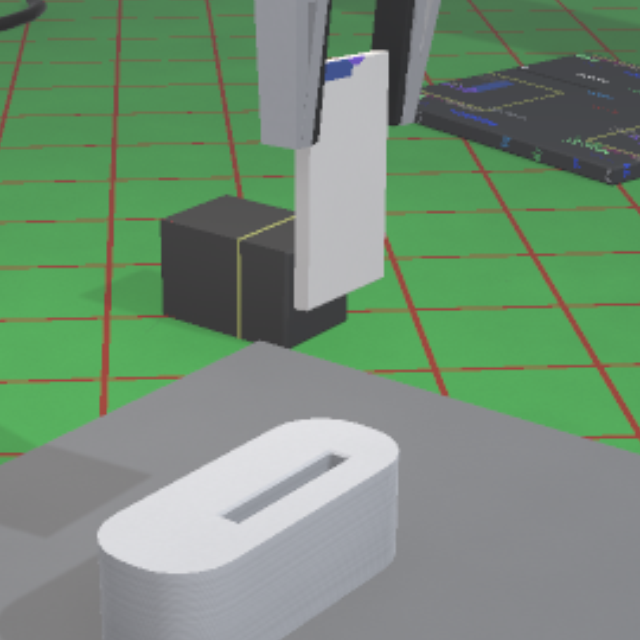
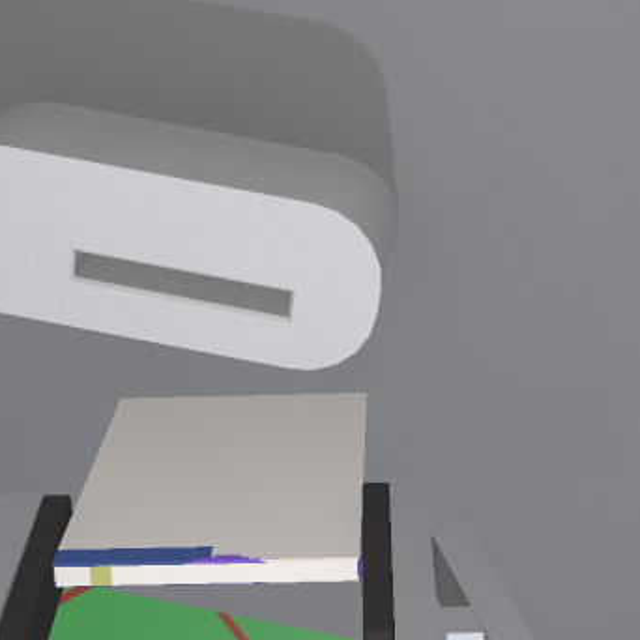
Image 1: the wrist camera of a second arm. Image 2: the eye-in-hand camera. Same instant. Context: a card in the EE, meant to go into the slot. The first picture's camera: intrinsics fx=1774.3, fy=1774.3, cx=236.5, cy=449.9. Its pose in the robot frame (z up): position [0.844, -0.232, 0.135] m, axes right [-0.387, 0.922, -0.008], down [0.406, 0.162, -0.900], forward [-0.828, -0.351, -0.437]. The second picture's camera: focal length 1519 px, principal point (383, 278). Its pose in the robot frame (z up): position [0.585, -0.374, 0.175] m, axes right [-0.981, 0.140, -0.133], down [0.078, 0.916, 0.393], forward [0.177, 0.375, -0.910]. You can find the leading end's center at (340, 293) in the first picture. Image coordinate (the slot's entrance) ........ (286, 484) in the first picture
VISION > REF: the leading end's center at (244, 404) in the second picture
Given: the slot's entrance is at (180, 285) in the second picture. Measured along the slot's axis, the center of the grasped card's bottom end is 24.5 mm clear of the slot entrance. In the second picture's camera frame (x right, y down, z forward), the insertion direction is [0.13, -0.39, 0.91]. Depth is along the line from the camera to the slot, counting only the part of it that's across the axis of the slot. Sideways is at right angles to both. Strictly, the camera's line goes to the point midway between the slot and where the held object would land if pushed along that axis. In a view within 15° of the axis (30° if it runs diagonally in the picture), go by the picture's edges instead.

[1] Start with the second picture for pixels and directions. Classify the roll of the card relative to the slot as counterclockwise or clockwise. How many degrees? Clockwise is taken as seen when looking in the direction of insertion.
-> counterclockwise, 10°

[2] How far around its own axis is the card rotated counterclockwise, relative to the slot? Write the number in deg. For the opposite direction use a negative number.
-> 10

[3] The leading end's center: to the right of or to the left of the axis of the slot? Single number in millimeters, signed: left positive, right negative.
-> -12

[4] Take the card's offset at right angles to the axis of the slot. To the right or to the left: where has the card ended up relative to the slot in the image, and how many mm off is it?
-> To the right, 12 mm

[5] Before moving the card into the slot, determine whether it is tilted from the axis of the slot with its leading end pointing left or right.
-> left

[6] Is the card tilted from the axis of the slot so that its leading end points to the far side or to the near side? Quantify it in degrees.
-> far side, 7°

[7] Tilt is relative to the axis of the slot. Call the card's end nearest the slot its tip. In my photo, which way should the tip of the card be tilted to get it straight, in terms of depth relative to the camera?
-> Toward the camera
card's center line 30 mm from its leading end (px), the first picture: (344, 73)
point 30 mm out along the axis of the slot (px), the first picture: (287, 282)
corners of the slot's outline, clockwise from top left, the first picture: (219, 514), (330, 450), (348, 456), (238, 521)
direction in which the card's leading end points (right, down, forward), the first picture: [0.00, 0.95, 0.30]
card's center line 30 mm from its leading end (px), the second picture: (209, 560)
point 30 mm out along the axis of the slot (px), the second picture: (100, 410)
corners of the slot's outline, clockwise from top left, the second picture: (73, 252), (291, 293), (287, 318), (72, 277)
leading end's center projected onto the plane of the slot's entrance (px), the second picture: (291, 302)
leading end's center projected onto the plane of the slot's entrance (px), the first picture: (337, 452)
